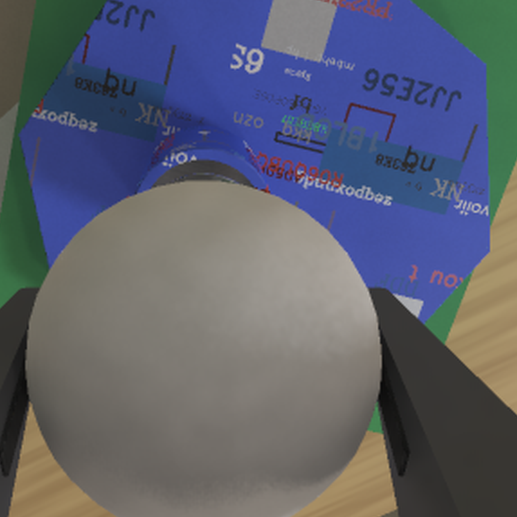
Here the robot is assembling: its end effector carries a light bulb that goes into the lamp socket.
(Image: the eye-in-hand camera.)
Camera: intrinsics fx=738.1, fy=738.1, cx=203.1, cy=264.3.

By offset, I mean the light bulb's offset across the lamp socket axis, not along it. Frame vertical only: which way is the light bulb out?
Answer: Toward the top
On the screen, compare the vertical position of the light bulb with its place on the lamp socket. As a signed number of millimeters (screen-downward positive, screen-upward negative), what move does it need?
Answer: +2.1 mm
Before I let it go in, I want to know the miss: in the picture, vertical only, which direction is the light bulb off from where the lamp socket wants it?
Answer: Up
